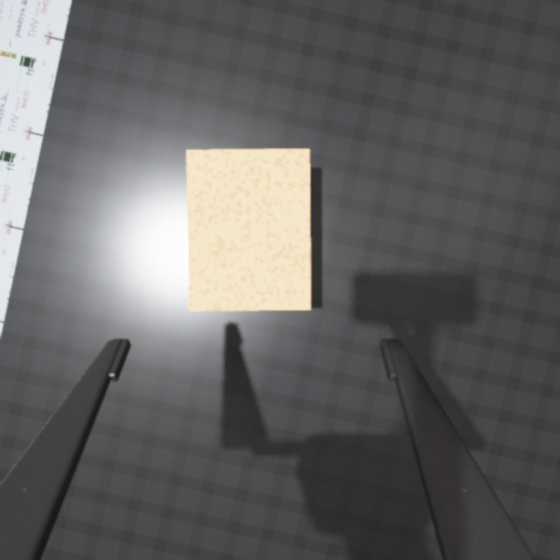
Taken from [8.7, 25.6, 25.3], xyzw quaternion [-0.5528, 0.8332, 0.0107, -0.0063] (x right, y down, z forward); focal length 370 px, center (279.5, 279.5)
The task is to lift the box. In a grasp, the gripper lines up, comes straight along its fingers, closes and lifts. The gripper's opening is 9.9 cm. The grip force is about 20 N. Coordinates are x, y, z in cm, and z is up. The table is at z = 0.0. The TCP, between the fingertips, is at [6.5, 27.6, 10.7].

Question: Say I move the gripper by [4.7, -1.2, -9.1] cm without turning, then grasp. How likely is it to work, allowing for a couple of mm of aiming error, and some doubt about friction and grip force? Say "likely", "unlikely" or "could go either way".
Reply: likely

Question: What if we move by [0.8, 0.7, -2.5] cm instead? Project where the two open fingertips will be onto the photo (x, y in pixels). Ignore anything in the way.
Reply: [132, 321] and [346, 321]

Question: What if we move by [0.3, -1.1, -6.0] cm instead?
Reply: [189, 308] and [366, 308]

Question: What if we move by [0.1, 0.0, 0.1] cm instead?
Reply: [128, 339] and [379, 339]

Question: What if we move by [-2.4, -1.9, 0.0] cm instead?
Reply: [197, 378] and [446, 378]

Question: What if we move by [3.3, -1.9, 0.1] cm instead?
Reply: [141, 245] and [394, 245]

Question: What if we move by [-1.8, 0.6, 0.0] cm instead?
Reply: [135, 389] and [384, 389]

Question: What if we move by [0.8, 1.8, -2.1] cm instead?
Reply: [106, 332] and [324, 332]

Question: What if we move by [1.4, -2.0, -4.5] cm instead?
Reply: [191, 284] and [382, 284]
